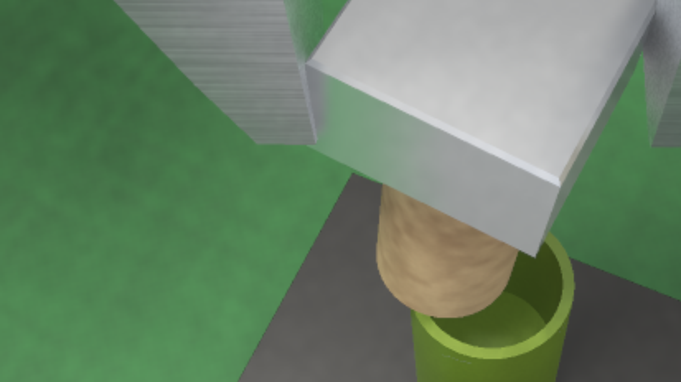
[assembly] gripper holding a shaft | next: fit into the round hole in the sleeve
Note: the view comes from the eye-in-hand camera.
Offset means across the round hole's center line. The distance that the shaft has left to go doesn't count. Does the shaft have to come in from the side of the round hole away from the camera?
Yes
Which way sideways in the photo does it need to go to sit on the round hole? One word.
right
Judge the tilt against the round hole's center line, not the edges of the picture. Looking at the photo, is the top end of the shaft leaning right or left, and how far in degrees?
Right, 6.5°
